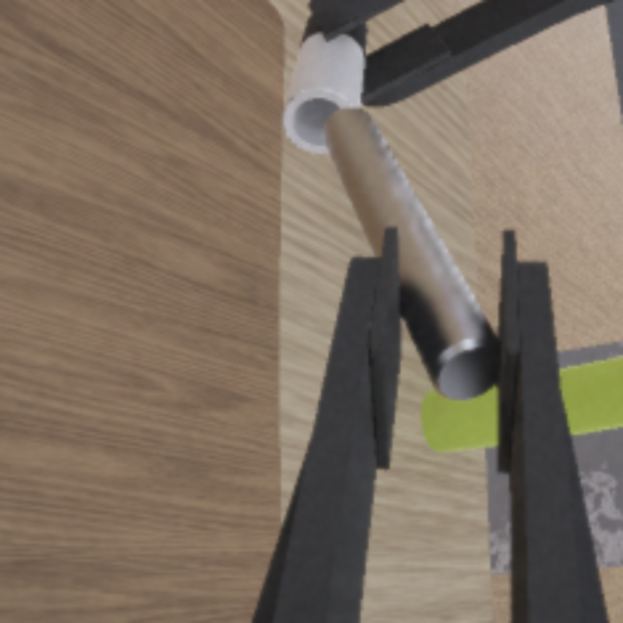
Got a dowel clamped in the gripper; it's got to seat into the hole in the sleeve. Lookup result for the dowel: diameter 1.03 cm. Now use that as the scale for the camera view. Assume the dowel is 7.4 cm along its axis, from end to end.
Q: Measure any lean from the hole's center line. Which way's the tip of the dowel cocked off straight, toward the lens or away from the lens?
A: Away
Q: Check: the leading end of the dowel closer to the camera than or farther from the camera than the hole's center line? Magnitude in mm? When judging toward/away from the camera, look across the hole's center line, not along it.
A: Closer, 5.5 mm
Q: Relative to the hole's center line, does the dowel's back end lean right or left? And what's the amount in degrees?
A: Right, 15°
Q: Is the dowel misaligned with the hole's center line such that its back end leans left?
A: No
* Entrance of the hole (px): [319, 122]
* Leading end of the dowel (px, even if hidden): [347, 129]
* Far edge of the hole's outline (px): [316, 145]
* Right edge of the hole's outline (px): [346, 126]
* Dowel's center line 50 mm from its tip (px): [419, 271]
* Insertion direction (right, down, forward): [-0.01, -0.63, 0.78]
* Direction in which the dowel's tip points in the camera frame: [-0.28, -0.55, 0.79]
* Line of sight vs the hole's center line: 30°
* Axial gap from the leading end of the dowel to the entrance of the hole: 10.8 mm
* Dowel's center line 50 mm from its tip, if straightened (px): [327, 297]
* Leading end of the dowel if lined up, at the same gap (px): [314, 149]
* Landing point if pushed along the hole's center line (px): [351, 103]
